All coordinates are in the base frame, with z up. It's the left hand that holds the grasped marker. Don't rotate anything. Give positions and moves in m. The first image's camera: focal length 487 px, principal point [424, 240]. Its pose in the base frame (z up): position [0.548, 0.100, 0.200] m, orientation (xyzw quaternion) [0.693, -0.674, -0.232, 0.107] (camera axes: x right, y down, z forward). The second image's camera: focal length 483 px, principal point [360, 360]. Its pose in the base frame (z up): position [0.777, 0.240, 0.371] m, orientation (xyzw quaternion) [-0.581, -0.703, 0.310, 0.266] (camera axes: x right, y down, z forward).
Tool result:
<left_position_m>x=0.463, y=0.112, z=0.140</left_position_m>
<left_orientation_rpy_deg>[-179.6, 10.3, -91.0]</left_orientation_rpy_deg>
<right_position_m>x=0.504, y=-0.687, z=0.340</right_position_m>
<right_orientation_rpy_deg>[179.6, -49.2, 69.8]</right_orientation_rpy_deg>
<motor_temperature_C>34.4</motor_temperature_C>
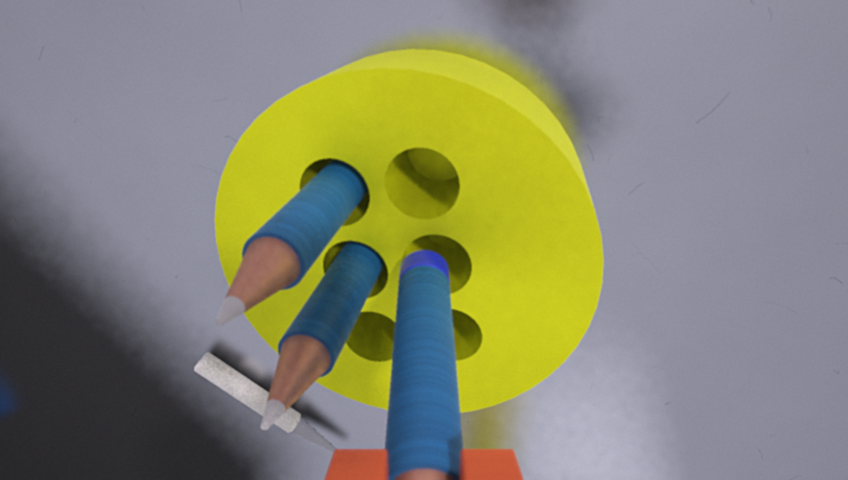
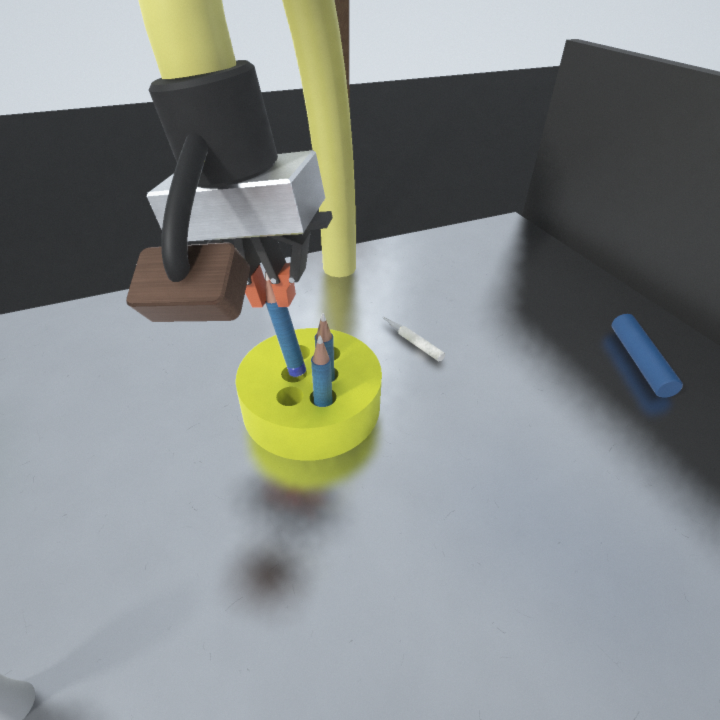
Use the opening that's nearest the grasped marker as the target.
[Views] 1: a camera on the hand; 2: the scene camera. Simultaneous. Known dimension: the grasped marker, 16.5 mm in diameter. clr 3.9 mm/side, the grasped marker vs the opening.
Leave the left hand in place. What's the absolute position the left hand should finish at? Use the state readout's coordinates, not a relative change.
x=0.463, y=0.112, z=0.140

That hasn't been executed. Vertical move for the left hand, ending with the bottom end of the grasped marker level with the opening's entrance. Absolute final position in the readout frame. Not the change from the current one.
x=0.463, y=0.112, z=0.137
